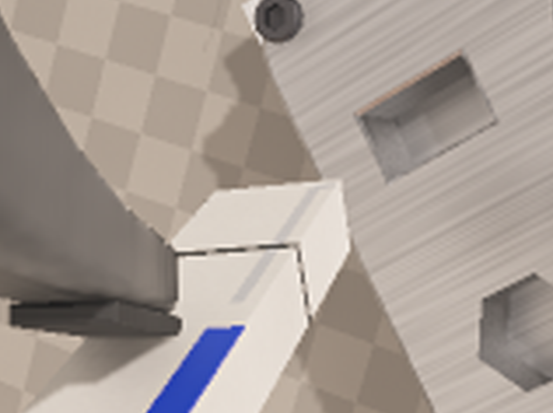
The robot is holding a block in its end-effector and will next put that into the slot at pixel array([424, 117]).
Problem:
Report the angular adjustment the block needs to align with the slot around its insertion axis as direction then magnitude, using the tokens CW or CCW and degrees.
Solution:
CCW 24
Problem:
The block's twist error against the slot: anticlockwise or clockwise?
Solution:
The twist error is clockwise.
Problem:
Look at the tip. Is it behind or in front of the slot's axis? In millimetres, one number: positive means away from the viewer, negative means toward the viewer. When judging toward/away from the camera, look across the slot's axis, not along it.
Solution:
1.0
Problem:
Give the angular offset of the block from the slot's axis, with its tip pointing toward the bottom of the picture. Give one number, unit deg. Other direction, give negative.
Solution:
-17
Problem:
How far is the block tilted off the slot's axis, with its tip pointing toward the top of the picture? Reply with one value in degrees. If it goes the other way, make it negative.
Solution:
17
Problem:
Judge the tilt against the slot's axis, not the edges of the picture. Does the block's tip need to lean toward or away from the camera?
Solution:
It needs to lean toward the camera.
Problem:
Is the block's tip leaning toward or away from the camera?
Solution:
It's leaning away from the camera.
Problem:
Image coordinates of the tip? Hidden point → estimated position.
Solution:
(283,218)
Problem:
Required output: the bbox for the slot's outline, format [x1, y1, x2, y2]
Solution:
[358, 53, 494, 179]
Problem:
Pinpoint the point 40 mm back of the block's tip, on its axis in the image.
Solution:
(180,364)
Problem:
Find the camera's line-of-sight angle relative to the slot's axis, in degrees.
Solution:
19°
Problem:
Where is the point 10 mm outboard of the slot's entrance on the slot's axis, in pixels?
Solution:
(399,114)
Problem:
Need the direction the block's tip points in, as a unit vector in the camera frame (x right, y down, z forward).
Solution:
[0.27, -0.41, 0.87]
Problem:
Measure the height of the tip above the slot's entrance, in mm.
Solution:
42.7 mm
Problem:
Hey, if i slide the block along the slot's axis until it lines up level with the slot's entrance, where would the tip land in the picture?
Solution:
(411,213)
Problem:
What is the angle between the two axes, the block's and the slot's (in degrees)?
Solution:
20°
